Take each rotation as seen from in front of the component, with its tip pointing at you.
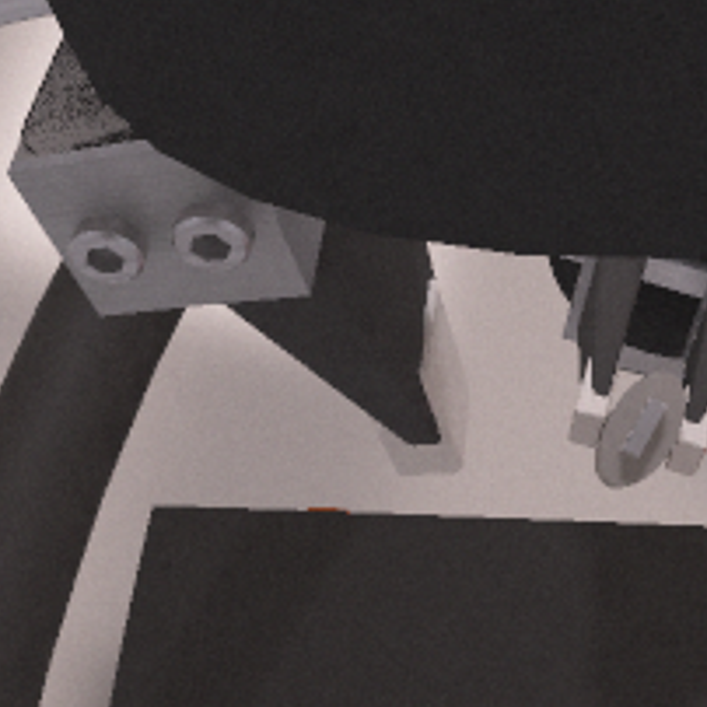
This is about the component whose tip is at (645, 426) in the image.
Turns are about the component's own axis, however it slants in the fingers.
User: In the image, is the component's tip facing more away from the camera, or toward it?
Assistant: Toward
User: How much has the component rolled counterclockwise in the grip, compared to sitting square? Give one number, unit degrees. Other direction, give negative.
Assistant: -12
